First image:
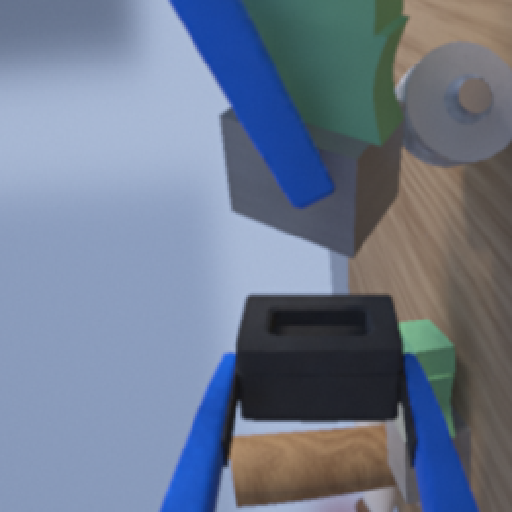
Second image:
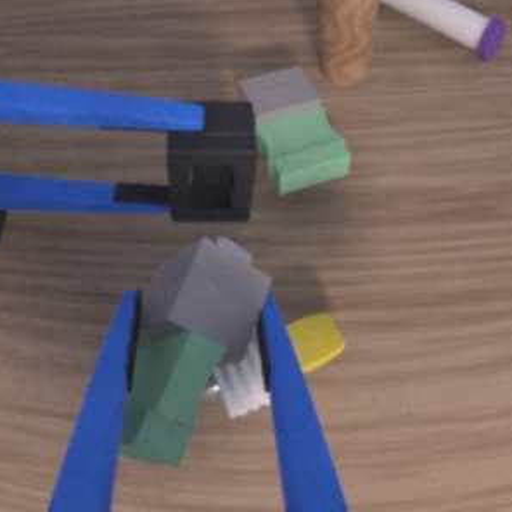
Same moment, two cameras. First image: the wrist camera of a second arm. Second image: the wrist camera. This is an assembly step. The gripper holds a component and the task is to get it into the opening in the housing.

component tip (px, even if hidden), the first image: [315, 222]
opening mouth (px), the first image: [319, 320]
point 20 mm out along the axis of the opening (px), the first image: [319, 251]
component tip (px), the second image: [218, 257]
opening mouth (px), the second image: [211, 190]
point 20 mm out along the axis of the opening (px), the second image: [212, 239]
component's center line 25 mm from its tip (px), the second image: [189, 324]
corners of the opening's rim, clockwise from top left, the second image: [190, 167], [233, 166], [230, 211], [191, 211]
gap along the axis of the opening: 27.2 mm
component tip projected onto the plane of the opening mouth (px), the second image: [216, 188]
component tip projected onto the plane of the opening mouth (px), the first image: [315, 316]

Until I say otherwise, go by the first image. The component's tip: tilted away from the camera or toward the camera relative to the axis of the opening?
away

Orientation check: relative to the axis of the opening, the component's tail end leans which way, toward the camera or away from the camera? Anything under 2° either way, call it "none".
toward

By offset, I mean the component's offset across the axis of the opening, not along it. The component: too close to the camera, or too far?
Too far

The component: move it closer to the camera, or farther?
Closer

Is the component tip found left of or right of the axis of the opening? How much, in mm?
0.9 mm left

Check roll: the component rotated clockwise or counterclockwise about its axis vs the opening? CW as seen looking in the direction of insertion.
clockwise

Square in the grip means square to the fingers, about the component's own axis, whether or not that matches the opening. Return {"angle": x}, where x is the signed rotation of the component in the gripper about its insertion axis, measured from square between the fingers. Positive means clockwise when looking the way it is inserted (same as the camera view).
{"angle": 30}

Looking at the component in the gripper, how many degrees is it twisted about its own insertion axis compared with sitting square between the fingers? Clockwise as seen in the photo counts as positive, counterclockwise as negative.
30°

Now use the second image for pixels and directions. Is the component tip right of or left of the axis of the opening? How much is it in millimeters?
1.8 mm right
